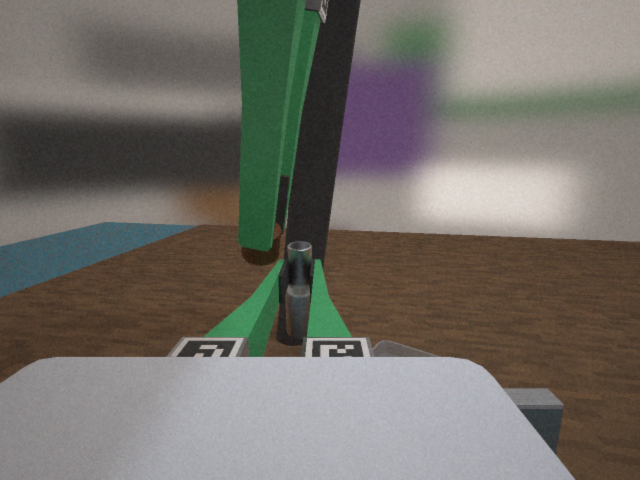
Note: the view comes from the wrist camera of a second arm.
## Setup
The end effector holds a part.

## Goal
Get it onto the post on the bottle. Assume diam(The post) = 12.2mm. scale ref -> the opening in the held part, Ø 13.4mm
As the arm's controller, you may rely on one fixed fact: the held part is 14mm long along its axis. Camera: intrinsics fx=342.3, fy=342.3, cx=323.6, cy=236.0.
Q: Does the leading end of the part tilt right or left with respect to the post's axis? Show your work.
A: Leading end at [260, 253]
10 mm back along its center line: [261, 236]
If it were straight, that would be at [259, 232]
The difference has a component of 2.4 px right
At about 2.28 px/mm, that's 2.4 / 2.28 = 1.1 mm
Its tail end leans asin(1.1 / 10) = 6° that way, so its leading end points left
So: Left
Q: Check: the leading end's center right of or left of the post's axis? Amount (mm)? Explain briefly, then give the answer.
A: Leading end at [260, 253], post at [299, 245]
Gap along the axis ≈ 2.8 mm
Pushed straight on, it lands at [261, 258]
Its miss has a component of 39.0 px left
Scale that way ≈ 2.08 px/mm
Offset = 39.0 / 2.08 = 18.8 mm
So: Left, 18.8 mm
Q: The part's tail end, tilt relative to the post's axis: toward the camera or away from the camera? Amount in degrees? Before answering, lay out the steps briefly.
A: Leading end at [260, 253]
10 mm back along its center line: [261, 236]
If it were straight, that would be at [259, 232]
The difference has a component of 2.3 px toward the camera
At about 0.78 px/mm, that's 2.3 / 0.78 = 2.9 mm
Its tail end leans asin(2.9 / 10) = 17° that way, so its leading end points away from the camera
So: Toward, 17°
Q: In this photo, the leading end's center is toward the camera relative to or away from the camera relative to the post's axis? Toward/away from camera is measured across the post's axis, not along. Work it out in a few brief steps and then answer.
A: Leading end at [260, 253], post at [299, 245]
Gap along the axis ≈ 2.8 mm
Pushed straight on, it lands at [261, 258]
Its miss has a component of 11.1 px toward the camera
Scale that way ≈ 0.81 px/mm
Offset = 11.1 / 0.81 = 13.7 mm
So: Toward
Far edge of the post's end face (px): [298, 241]
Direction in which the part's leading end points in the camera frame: [-0.15, 0.79, 0.60]
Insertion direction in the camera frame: [0.00, 0.94, 0.35]
